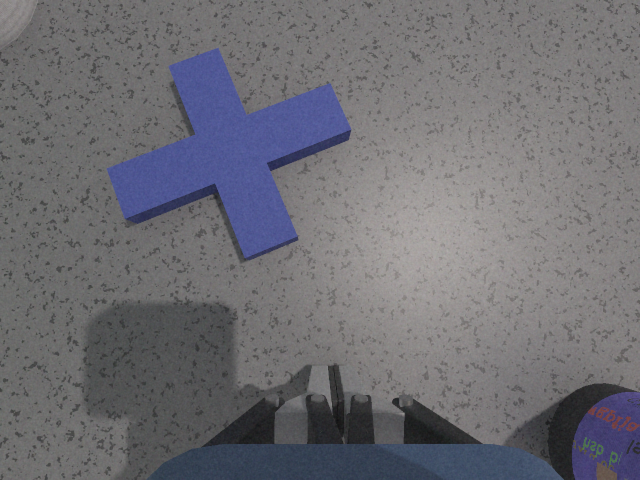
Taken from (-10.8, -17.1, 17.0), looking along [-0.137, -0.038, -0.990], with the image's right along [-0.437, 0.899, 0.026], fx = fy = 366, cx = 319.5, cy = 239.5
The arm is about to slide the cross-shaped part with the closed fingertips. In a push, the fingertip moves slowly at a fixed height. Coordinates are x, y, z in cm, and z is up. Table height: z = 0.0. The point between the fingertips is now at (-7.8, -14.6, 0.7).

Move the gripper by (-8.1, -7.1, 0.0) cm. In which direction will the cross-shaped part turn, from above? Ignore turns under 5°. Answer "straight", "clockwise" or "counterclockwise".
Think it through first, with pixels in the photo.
The push goes from (332, 380) to (271, 148).
In the photo, it goes mostly up.
The center of mass is at (233, 153).
The push's line passes right of the center of mass.
Pushing up, right of the center of mass, turns it counterclockwise.
Answer: counterclockwise
